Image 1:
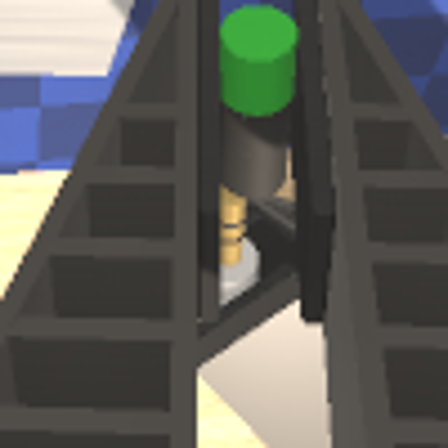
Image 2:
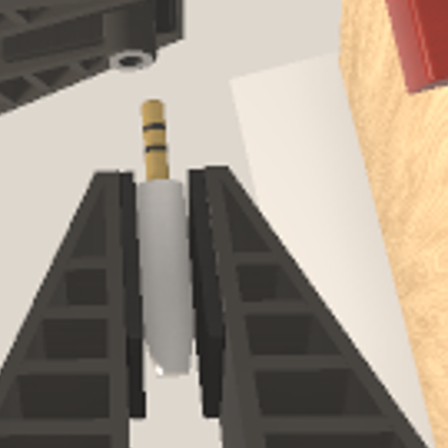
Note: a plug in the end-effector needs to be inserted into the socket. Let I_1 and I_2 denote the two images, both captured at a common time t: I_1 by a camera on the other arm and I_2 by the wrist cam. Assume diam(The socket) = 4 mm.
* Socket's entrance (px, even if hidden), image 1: (251, 173)
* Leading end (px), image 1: (231, 192)
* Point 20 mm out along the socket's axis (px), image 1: (246, 270)
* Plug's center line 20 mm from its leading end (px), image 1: (227, 282)
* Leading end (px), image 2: (152, 102)
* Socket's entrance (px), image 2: (130, 61)
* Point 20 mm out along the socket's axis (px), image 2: (136, 181)
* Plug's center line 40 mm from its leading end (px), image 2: (170, 357)
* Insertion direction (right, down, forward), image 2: [0.00, -0.96, 0.29]
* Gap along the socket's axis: 6.7 mm
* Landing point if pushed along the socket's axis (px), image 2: (150, 62)
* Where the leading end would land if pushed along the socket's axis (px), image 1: (232, 158)
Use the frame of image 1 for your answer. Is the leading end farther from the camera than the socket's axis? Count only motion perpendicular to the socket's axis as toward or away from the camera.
Yes
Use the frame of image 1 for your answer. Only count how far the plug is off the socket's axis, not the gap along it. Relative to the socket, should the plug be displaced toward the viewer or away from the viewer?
Toward the viewer
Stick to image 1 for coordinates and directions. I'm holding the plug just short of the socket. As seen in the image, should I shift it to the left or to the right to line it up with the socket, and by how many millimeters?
To the right, 2.3 mm
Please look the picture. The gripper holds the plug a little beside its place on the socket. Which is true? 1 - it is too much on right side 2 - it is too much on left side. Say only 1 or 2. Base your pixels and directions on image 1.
2
